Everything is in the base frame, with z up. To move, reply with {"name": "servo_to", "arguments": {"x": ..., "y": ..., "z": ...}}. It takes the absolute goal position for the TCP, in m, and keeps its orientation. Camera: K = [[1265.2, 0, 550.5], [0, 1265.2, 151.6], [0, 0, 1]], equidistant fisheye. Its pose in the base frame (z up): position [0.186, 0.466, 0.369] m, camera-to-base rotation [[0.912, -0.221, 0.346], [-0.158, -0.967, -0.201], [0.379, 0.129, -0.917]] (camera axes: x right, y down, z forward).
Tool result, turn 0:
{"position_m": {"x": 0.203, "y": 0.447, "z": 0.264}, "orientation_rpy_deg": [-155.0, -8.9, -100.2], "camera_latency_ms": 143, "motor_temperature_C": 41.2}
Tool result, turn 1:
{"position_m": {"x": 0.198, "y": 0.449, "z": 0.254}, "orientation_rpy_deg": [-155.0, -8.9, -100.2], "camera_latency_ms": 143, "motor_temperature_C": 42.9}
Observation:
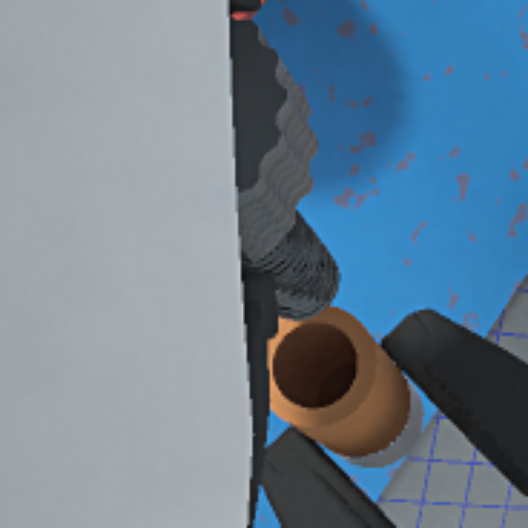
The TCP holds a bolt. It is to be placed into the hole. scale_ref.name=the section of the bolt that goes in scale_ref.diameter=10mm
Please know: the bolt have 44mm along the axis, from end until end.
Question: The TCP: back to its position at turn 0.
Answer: {"name": "servo_to", "arguments": {"x": 0.203, "y": 0.447, "z": 0.264}}

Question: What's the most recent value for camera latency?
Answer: 143 ms

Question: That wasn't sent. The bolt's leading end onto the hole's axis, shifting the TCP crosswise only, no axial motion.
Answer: {"name": "servo_to", "arguments": {"x": 0.195, "y": 0.442, "z": 0.258}}
